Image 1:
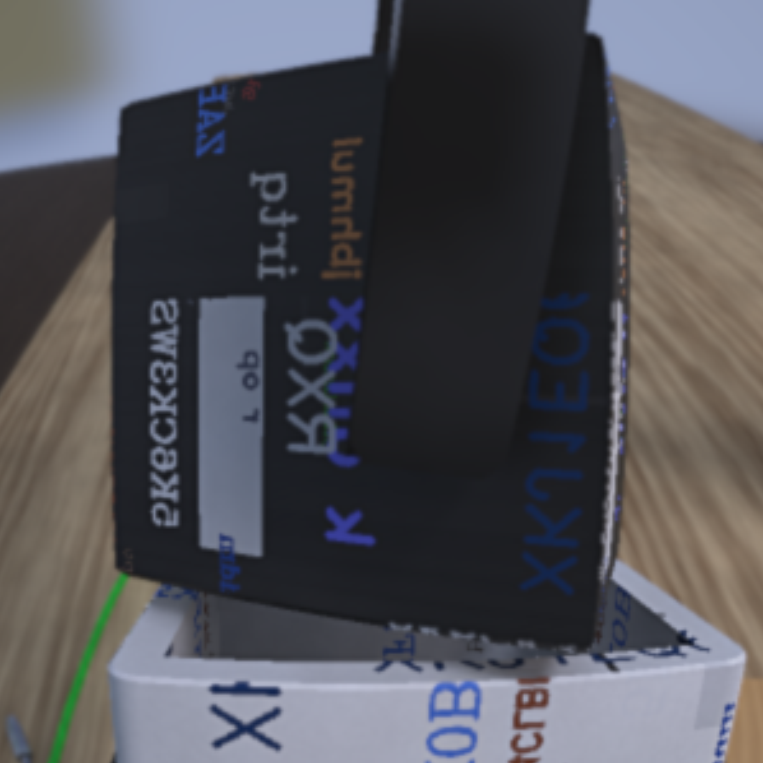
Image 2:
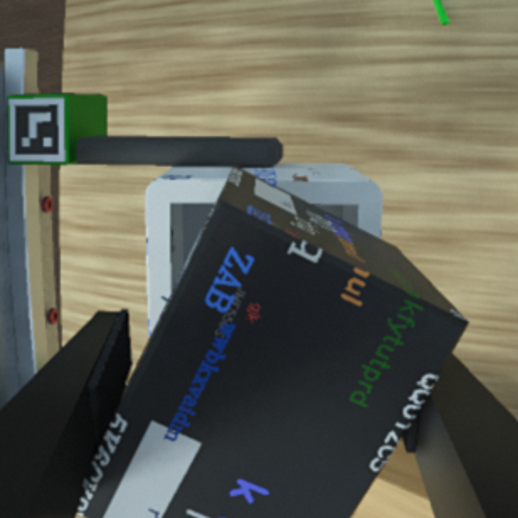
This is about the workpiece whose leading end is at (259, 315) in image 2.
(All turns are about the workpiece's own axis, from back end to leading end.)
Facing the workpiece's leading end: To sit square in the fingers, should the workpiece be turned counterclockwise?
no
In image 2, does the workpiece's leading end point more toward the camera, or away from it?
away
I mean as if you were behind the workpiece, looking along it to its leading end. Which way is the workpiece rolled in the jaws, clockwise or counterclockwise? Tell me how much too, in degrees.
clockwise, 26°
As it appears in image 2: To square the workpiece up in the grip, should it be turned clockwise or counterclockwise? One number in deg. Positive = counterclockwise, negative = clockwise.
26
